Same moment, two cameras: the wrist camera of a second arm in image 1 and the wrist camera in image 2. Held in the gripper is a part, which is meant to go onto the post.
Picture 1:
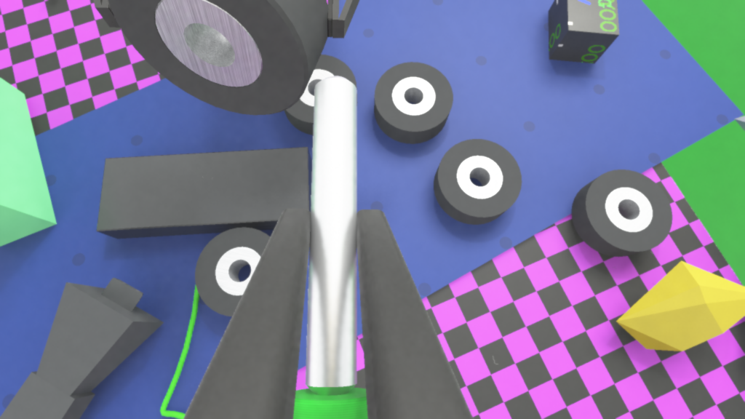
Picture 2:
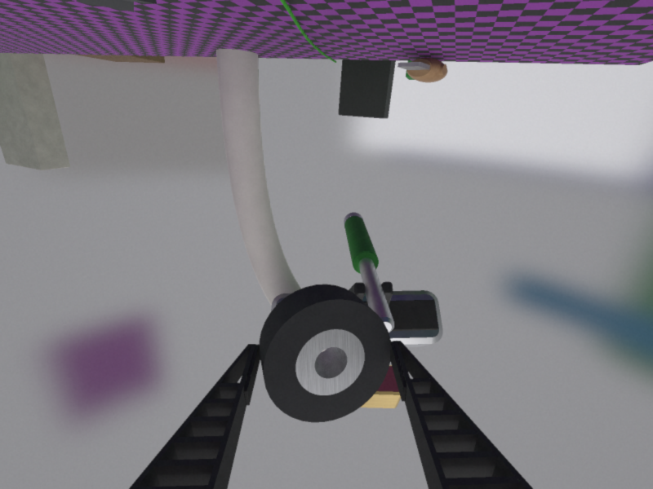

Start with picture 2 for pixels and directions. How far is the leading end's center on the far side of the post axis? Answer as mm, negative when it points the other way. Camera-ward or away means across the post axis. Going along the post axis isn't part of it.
-8
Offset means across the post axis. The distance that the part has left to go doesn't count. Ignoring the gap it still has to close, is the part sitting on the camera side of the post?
Yes
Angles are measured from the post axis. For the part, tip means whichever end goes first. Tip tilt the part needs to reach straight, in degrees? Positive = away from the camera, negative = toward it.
-9.1°
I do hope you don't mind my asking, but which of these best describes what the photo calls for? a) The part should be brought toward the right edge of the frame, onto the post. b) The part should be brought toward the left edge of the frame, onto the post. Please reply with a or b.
a
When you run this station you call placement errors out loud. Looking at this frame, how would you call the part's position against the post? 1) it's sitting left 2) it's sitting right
1
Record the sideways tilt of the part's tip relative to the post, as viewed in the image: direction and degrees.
Left, 17.2°
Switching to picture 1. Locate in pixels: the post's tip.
(335, 84)
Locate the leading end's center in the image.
(209, 46)
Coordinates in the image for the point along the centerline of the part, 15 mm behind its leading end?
(235, 5)
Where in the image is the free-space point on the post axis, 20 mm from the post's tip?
(336, 9)
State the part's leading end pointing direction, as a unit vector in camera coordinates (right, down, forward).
[-0.25, 0.85, -0.46]
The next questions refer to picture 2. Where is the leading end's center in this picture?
(318, 339)
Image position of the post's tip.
(384, 327)
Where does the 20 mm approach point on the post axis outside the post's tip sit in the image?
(394, 360)
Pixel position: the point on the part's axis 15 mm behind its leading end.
(329, 359)
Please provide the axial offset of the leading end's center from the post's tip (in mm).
11 mm
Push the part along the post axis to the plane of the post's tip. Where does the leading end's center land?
(318, 322)
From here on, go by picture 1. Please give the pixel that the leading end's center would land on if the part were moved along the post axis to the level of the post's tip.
(205, 88)
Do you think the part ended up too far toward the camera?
No
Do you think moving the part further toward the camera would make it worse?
No
